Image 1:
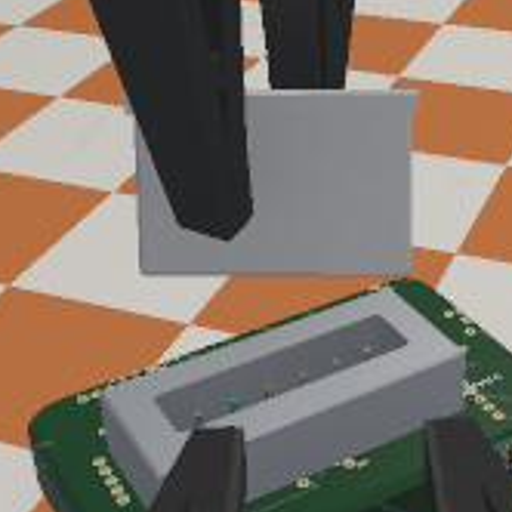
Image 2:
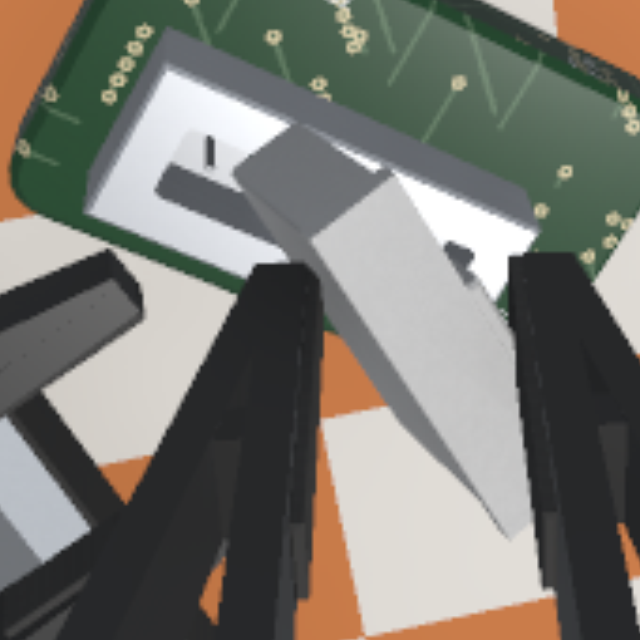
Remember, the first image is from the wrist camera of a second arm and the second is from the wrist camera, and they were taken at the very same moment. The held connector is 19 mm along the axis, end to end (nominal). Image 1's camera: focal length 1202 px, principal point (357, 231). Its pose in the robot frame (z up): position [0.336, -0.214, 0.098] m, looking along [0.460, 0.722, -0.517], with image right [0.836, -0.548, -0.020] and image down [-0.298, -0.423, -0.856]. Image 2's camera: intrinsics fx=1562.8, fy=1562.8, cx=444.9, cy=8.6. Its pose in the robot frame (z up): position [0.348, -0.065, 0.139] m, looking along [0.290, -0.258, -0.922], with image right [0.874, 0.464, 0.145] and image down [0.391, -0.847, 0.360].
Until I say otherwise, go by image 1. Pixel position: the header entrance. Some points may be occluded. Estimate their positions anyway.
(285, 369)

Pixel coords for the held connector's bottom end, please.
(277, 269)

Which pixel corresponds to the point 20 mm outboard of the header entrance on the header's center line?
(274, 211)

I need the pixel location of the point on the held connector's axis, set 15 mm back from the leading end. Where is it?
(275, 128)

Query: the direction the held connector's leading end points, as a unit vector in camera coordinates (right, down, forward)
[0.00, 0.98, 0.19]

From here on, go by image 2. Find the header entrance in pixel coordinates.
(318, 224)

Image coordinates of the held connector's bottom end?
(350, 277)

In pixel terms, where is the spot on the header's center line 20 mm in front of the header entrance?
(337, 352)

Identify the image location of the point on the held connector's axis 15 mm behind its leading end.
(432, 345)

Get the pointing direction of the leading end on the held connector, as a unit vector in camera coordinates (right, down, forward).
[-0.44, -0.18, 0.88]

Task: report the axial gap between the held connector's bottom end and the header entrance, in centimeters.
1.2 cm

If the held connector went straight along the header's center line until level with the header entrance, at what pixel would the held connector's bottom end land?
(339, 208)

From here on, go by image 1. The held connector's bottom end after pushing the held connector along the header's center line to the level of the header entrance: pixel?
(283, 357)

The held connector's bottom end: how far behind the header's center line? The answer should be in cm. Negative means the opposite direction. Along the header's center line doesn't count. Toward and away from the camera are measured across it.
0.2

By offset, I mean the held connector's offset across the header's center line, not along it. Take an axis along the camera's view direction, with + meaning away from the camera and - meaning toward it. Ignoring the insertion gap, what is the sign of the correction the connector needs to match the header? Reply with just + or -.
-

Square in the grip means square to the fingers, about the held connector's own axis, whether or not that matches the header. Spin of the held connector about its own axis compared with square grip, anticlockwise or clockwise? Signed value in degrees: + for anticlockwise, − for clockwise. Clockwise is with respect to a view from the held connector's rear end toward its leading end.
29

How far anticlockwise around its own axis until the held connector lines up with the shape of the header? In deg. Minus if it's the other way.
32

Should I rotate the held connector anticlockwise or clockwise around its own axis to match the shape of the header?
anticlockwise

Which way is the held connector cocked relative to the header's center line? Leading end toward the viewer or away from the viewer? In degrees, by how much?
toward, 20°

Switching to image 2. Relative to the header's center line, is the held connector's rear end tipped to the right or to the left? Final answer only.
right
